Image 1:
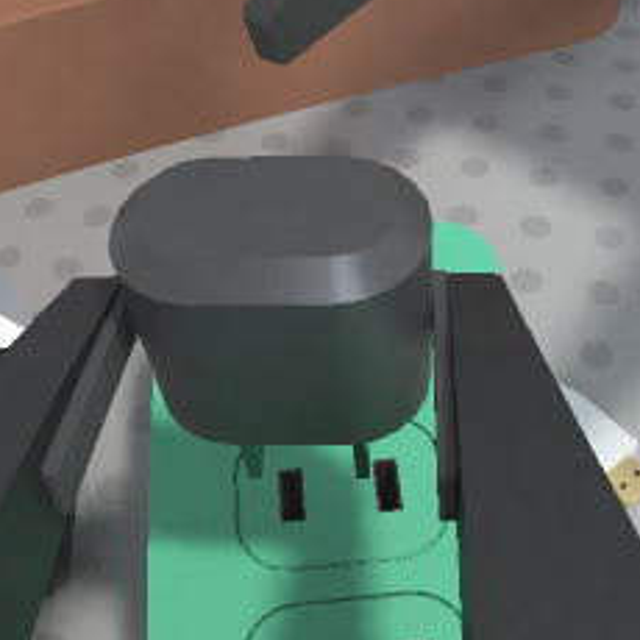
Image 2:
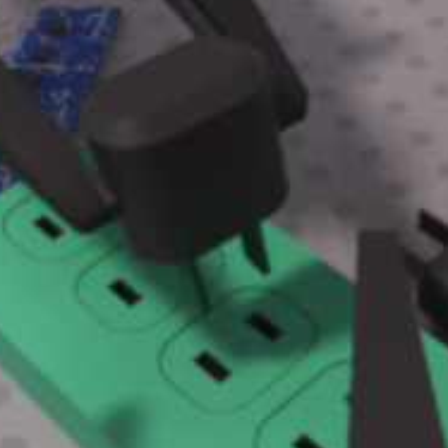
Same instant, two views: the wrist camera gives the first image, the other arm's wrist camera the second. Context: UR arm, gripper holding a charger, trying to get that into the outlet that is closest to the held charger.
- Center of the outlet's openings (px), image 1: (339, 490)
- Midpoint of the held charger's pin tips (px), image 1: (310, 457)
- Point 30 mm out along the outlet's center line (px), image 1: (319, 351)
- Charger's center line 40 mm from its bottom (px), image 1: (268, 230)
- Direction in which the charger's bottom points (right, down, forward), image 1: [0.00, 0.65, 0.76]
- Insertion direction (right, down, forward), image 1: [0.01, 0.68, 0.74]
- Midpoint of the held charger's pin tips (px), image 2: (229, 284)
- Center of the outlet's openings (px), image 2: (238, 346)
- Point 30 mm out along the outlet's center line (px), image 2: (209, 232)
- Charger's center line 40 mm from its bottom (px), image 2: (176, 94)
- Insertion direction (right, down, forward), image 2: [0.03, 0.62, 0.78]
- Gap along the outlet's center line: 13.2 mm
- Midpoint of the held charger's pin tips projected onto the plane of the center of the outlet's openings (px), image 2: (240, 330)
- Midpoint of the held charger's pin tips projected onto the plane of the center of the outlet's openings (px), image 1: (320, 509)
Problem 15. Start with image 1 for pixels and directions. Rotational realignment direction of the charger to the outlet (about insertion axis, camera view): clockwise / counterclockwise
counterclockwise
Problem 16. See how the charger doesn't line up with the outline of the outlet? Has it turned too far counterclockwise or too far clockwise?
clockwise
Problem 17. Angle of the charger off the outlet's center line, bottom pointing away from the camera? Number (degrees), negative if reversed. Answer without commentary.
+2.3
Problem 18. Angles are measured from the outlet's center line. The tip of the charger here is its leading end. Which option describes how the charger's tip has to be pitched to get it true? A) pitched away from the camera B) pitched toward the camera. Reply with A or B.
B
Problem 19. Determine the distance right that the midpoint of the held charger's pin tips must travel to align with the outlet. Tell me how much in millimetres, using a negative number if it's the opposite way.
+2.9
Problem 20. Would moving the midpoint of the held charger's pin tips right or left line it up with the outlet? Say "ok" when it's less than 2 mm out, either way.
Right
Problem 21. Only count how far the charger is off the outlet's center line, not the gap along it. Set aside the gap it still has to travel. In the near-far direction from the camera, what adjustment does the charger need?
Move it farther from the camera.
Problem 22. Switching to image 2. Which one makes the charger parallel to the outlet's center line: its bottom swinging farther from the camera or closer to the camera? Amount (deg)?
Farther, 2.0°
